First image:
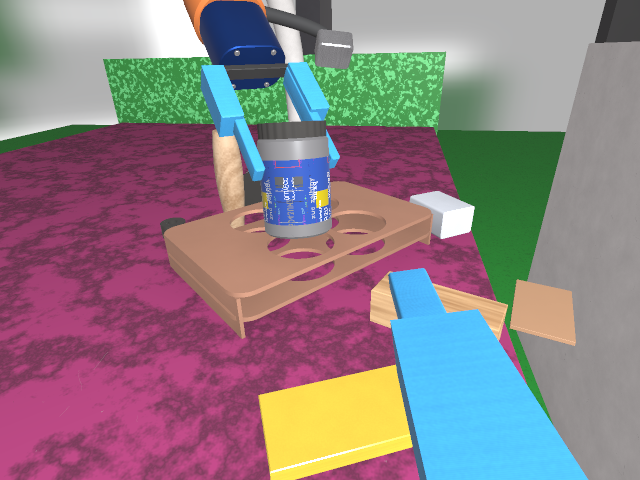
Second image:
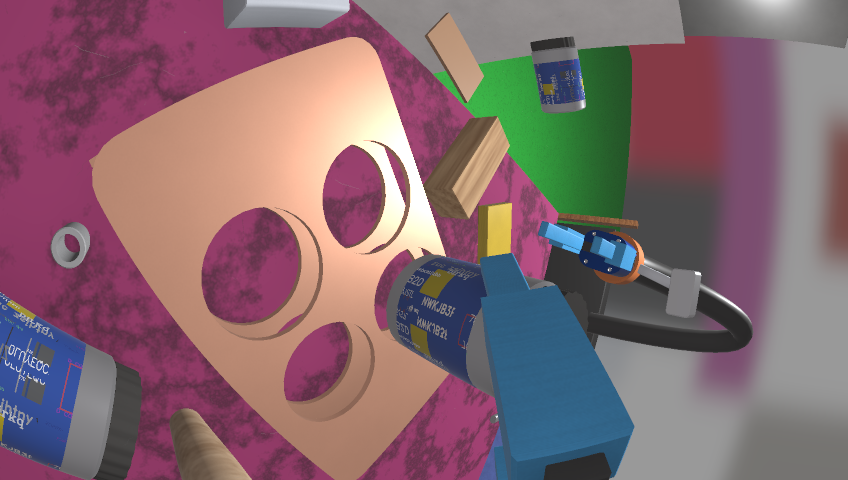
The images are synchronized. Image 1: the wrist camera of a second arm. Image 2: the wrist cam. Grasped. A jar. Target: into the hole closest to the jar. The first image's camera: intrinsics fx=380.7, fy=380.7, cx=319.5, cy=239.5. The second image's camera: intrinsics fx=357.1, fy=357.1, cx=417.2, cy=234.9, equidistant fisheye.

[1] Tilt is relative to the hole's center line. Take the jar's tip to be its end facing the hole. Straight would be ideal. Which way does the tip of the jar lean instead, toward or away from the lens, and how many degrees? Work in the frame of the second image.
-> Away from the lens, 9°
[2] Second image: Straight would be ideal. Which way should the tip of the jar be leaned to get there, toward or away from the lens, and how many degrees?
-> Toward the lens, 9°
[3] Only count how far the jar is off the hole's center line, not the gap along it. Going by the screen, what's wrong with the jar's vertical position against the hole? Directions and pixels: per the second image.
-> It's low
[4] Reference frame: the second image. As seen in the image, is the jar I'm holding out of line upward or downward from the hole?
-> downward
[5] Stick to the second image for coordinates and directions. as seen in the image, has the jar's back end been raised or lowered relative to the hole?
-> it's been lowered.
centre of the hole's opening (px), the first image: (300,242)
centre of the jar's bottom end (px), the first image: (298,229)
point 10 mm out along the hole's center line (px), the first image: (300,232)
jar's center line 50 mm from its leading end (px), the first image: (294,172)
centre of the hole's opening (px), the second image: (411,295)
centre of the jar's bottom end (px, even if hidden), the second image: (425,302)
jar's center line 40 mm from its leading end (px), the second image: (474,321)
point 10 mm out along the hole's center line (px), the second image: (423,299)
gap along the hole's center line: 12.2 mm
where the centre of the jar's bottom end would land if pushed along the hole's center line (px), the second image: (410,297)
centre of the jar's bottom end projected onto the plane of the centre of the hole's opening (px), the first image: (299,242)
